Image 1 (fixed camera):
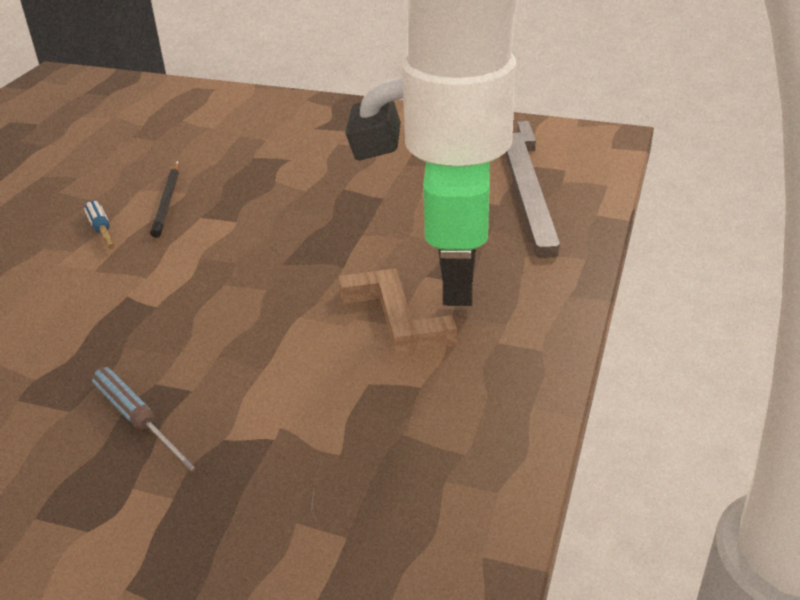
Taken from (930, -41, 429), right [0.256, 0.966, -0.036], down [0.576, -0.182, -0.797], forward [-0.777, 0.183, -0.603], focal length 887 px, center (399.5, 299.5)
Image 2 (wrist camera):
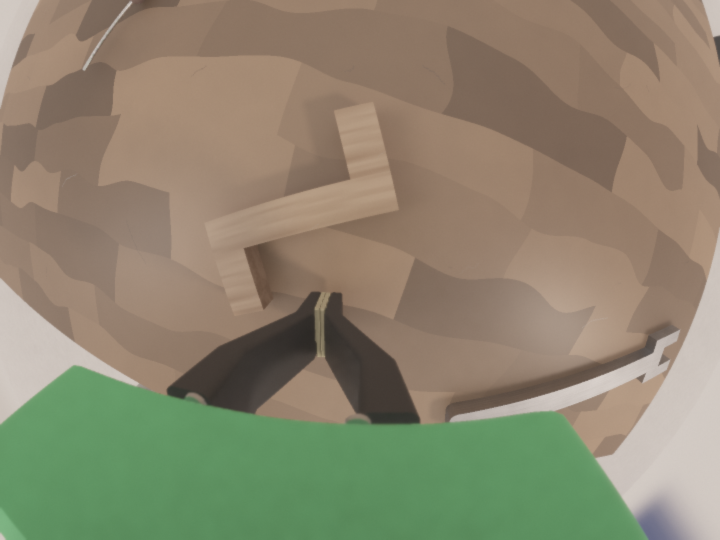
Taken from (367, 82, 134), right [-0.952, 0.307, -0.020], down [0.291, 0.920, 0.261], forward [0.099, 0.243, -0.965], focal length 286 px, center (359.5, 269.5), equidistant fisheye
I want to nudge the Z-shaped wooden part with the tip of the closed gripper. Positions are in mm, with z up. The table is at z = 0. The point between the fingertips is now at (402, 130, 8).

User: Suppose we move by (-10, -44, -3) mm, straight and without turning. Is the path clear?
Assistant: No
